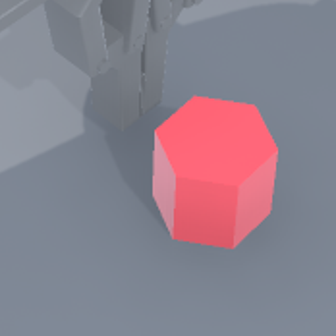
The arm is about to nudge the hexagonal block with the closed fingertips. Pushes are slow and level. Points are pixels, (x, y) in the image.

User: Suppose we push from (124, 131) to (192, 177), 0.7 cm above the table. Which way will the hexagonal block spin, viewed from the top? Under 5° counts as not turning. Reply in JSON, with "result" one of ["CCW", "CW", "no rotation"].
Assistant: {"result": "no rotation"}
